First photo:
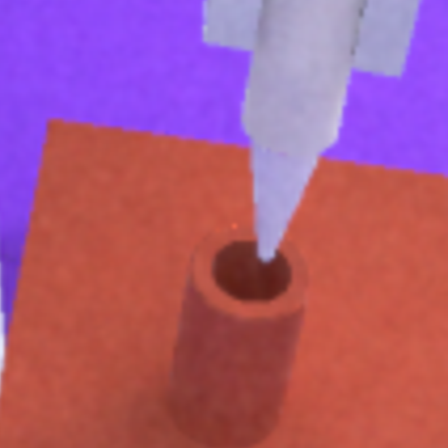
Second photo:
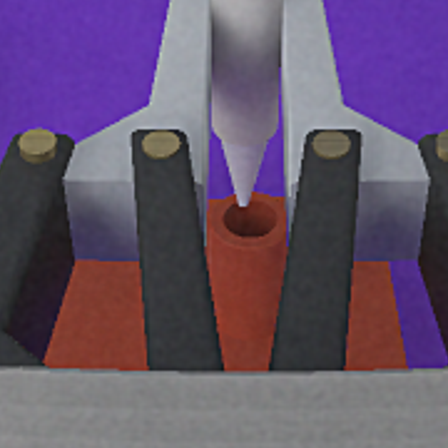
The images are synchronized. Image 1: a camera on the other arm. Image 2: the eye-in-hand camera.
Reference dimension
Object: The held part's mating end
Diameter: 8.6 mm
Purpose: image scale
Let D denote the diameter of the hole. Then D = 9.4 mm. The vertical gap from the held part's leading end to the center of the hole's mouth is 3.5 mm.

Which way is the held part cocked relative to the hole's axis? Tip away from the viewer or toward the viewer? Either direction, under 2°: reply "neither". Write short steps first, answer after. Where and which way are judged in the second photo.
Tip at (243, 202)
30 mm back along its center line: (245, 75)
If it were straight, that would be at (243, 64)
The difference has a component of 10.6 px toward the viewer
At about 4.0 px/mm, that's 10.6 / 4.0 = 2.6 mm
Its upper end leans asin(2.6 / 30) = 5° that way, so its tip points away from the viewer
Answer: Away
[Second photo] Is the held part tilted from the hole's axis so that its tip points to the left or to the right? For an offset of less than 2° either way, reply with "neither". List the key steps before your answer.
Tip at (243, 202)
30 mm back along its center line: (245, 75)
If it were straight, that would be at (243, 64)
The difference has a component of 2.5 px to the right
At about 6.52 px/mm, that's 2.5 / 6.52 = 0.4 mm
Its upper end leans asin(0.4 / 30) = 1° that way, so its tip points to the left
Answer: neither
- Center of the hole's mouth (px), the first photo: (251, 271)
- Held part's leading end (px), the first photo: (265, 254)
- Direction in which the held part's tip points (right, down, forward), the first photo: [-0.14, 0.78, 0.61]
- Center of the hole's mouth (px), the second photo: (250, 218)
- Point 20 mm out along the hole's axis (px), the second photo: (250, 131)
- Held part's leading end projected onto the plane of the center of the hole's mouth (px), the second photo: (243, 217)
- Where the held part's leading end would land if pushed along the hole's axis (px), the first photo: (261, 274)
